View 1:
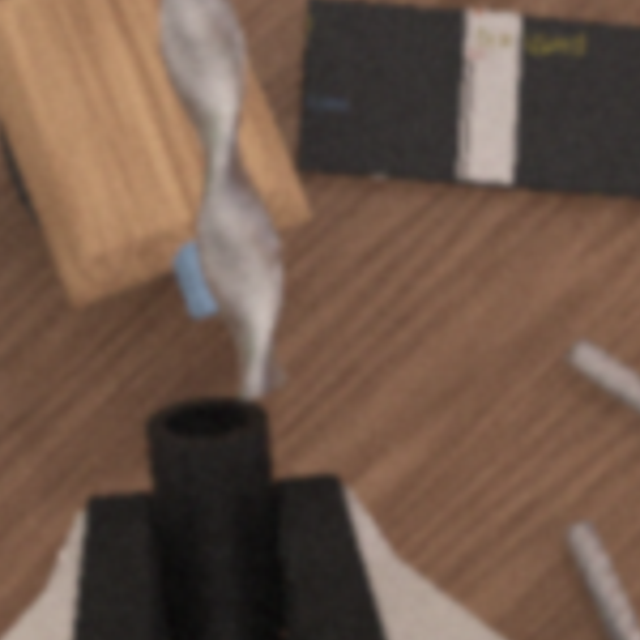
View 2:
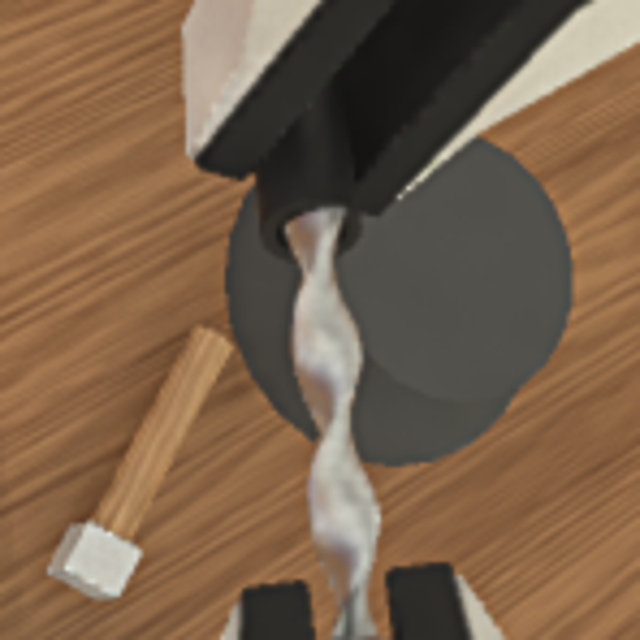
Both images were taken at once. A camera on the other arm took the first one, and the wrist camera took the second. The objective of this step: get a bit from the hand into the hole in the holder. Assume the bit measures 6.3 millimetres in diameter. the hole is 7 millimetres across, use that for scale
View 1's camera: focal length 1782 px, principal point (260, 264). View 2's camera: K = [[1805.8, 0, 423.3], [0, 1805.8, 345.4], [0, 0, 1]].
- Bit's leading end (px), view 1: (263, 388)
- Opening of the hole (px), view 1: (207, 420)
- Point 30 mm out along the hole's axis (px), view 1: (173, 57)
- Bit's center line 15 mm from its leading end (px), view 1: (229, 195)
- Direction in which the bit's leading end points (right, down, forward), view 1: [0.17, 0.98, 0.14]
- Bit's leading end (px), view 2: (313, 219)
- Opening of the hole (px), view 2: (311, 232)
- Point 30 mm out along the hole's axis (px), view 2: (344, 493)
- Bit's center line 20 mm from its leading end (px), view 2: (333, 418)
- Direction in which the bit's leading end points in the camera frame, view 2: [-0.11, -0.92, 0.38]
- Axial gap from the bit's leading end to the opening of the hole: 5 mm
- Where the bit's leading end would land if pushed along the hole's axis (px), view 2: (307, 174)
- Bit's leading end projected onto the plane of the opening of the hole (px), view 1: (268, 453)
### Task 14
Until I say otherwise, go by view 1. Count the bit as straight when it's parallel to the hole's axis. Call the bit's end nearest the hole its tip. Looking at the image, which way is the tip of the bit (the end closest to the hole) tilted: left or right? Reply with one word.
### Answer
right
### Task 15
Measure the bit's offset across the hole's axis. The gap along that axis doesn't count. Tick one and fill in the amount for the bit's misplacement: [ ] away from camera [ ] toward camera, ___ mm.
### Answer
Toward camera, 8 mm
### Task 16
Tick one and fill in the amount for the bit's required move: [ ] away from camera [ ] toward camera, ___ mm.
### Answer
Away from camera, 8 mm
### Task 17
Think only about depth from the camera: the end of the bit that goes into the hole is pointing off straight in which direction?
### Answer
Toward the camera
